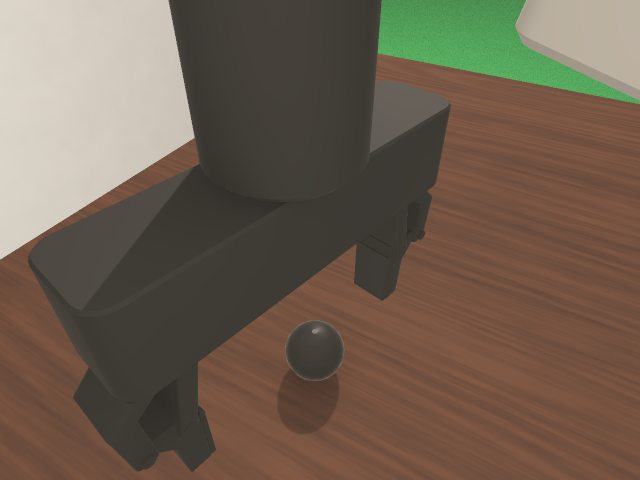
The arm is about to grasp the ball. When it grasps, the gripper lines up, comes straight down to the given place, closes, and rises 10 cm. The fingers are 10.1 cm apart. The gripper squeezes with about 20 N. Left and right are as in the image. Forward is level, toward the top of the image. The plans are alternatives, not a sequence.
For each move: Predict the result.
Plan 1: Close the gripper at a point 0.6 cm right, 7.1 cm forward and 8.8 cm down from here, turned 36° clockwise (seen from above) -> It slips out of the fingers as they lift.
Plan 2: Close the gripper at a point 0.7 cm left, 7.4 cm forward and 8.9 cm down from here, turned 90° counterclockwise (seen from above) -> It slips out of the fingers as they lift.
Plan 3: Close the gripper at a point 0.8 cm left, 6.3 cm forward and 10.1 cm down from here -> It's held firmly, and lifts cleanly.
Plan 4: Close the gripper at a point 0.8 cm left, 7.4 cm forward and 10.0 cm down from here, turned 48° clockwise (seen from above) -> It's held firmly, and lifts cleanly.
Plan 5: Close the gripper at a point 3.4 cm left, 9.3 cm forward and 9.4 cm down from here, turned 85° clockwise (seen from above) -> A finger hits the ball on the way in.
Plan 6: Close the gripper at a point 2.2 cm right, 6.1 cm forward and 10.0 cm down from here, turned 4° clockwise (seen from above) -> It slips out as the fingers close.
